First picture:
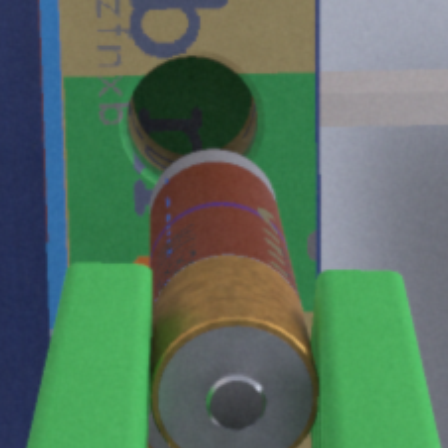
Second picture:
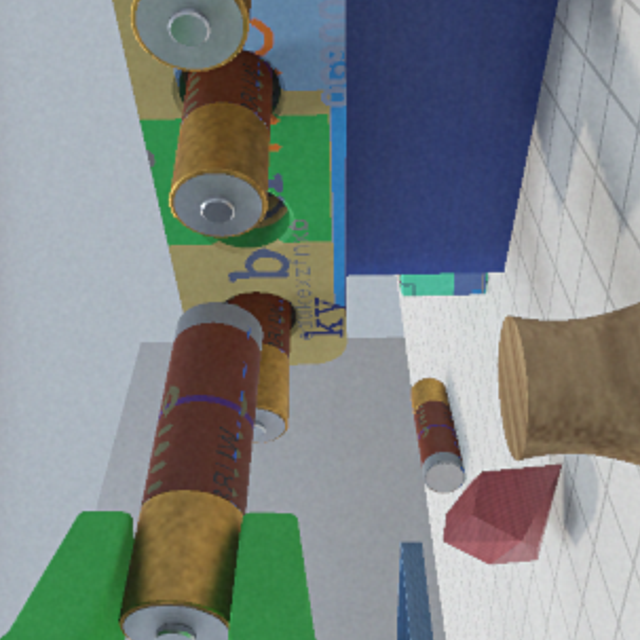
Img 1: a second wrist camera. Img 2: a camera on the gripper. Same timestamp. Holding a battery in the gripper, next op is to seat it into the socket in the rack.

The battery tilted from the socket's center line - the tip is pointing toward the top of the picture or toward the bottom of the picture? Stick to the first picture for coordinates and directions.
Up

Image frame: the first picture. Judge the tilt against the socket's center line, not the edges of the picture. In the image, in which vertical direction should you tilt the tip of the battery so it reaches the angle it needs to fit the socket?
Down

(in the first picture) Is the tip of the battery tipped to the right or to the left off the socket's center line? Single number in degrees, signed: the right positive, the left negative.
-2

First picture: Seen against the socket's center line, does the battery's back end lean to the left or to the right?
Right

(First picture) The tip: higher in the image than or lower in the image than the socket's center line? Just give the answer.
Lower

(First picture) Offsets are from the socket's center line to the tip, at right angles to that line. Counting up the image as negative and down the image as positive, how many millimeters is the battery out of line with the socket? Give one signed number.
+5.2 mm

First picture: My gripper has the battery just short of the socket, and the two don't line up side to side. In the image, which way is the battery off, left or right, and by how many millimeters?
Right, 2.4 mm

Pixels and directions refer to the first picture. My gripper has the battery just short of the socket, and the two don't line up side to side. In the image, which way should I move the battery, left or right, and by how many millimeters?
Left, 2.4 mm
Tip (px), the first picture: (212, 209)
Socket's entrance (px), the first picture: (192, 122)
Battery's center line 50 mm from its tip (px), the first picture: (235, 398)
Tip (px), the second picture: (219, 331)
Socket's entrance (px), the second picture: (245, 221)
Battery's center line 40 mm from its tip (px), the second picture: (187, 555)
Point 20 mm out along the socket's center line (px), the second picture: (240, 302)
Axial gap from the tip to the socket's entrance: 30.2 mm
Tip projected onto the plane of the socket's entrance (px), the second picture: (230, 202)
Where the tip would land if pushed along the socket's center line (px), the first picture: (210, 161)
